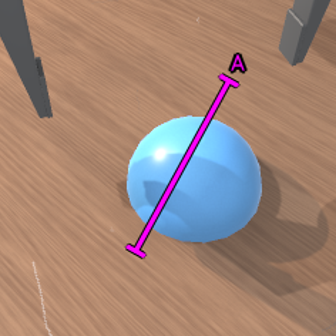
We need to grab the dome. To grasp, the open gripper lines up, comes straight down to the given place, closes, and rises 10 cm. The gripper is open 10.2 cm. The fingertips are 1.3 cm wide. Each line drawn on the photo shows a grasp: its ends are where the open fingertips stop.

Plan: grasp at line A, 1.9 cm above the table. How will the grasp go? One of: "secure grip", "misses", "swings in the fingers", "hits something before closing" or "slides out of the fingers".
slides out of the fingers
